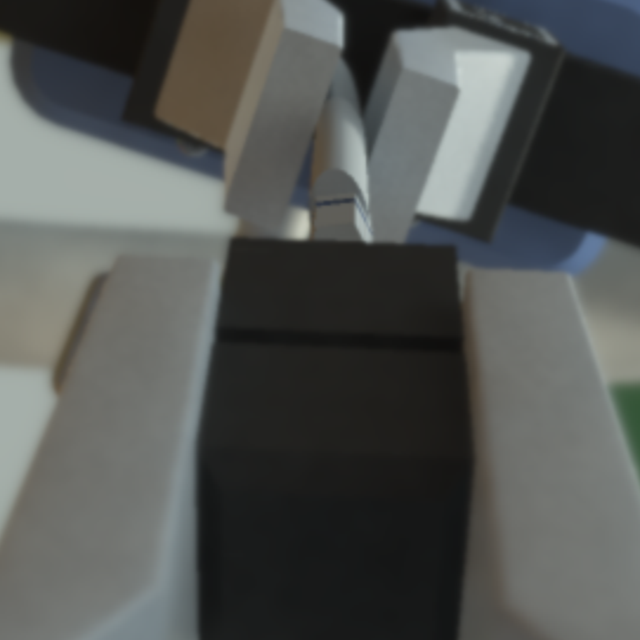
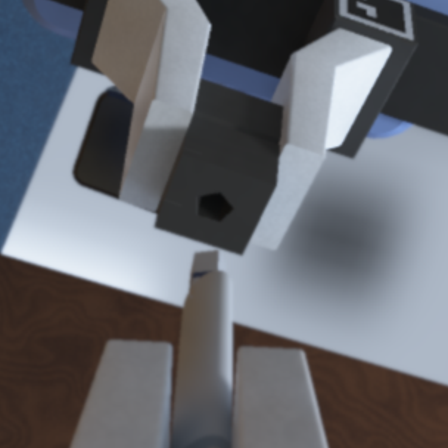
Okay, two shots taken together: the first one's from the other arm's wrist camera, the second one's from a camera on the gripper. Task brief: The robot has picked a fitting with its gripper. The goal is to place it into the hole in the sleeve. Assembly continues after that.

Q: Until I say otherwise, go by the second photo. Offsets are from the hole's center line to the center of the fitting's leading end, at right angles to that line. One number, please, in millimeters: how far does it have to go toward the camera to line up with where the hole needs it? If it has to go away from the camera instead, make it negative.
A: -4 mm

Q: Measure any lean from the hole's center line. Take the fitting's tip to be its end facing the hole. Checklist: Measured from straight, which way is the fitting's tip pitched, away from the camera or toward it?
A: The tip is pitched 15.2° away from the camera.

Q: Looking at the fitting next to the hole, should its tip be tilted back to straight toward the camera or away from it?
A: Its tip should be tilted back toward the camera.

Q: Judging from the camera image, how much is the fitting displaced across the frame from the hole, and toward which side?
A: 1 mm toward the right

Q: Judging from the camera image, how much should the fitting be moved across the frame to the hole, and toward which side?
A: 1 mm toward the left

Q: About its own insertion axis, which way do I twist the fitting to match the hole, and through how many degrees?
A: Counterclockwise, through 9.2 degrees.

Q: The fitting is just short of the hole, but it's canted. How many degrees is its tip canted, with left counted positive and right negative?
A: +2.7°

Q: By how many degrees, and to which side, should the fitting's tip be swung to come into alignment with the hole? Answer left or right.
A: 2.7 degrees, right

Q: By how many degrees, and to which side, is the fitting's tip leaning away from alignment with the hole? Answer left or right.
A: 2.7 degrees, left
